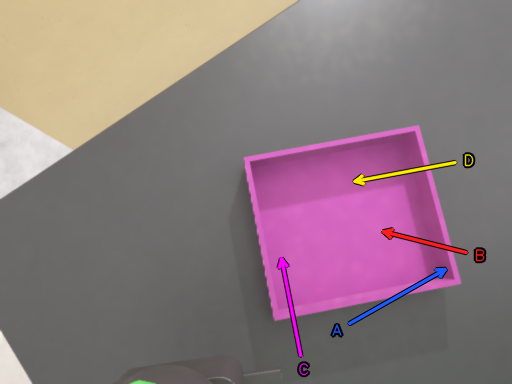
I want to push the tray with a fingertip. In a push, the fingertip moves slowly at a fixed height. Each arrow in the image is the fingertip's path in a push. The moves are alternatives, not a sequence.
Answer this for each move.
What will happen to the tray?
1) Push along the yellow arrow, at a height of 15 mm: It slides, and turns counterclockwise by about 15° (seen from above).
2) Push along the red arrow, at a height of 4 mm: It slides along with almost no turn.
